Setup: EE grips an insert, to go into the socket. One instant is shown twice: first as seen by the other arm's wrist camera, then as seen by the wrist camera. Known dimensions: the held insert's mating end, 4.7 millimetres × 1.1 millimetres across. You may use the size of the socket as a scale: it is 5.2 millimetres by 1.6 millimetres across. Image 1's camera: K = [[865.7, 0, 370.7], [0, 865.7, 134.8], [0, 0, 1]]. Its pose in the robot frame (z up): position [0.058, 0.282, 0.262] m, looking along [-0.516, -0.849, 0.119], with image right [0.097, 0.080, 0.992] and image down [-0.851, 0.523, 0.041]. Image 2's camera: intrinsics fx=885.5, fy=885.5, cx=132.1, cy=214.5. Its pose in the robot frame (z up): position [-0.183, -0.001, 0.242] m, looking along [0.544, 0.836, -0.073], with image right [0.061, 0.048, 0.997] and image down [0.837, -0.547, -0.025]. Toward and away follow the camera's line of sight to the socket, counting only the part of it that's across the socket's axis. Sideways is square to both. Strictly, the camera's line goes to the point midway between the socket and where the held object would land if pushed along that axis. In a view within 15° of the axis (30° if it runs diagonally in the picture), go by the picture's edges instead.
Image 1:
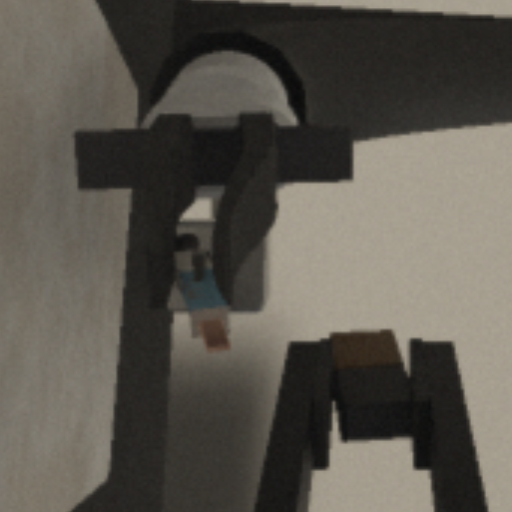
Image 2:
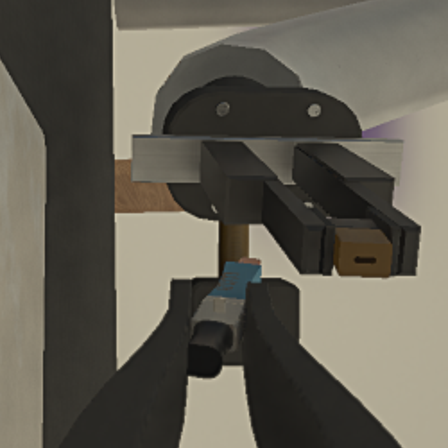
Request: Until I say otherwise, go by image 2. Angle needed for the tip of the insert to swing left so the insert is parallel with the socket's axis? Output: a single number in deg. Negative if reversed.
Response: +10
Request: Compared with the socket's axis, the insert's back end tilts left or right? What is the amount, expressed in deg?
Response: Left, 10°
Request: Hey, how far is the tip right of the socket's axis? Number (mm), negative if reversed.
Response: -23.8
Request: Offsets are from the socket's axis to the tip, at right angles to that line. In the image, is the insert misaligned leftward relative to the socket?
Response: Yes
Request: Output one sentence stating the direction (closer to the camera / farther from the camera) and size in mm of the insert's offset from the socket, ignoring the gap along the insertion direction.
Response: The insert is 11.6 mm closer to the camera.
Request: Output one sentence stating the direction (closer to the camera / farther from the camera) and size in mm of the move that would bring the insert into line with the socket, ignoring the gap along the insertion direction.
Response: Move it 11.6 mm farther from the camera.
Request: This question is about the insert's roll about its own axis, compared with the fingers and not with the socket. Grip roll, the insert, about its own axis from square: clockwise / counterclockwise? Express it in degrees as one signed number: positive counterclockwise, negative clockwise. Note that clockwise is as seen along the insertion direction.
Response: 0
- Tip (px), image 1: [218, 348]
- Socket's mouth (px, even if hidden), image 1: [362, 351]
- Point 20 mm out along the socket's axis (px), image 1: [351, 308]
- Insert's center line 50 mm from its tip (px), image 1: [189, 258]
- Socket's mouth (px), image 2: [365, 260]
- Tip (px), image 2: [251, 260]
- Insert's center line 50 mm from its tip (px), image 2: [210, 340]
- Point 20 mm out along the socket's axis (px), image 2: [382, 287]
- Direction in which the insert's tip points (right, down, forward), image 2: [0.27, -0.23, 0.94]
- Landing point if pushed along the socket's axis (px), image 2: [249, 254]
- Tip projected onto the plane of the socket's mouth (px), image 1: [217, 360]
